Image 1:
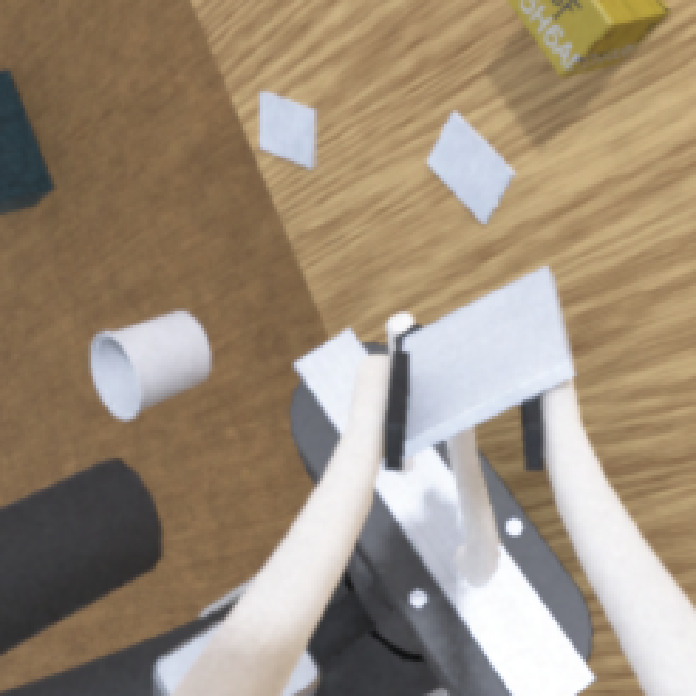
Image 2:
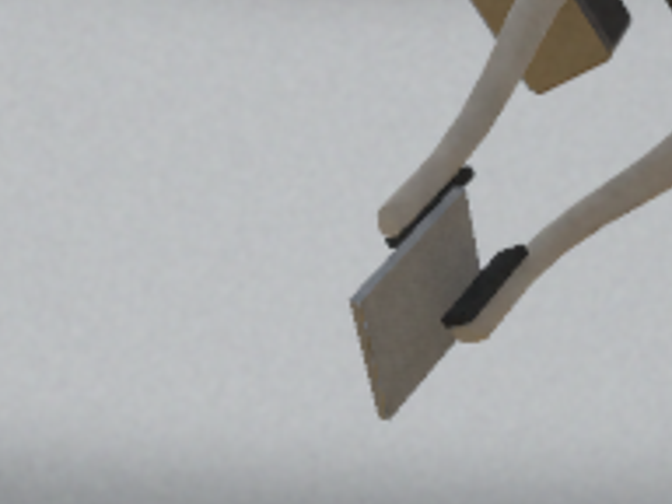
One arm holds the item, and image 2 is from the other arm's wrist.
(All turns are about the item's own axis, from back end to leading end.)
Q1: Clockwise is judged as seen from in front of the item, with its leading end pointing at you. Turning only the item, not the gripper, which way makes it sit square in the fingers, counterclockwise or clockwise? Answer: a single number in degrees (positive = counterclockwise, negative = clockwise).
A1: +28
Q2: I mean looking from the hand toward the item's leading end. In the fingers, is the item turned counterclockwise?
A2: Yes
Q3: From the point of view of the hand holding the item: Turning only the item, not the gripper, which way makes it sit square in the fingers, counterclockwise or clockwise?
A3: Clockwise
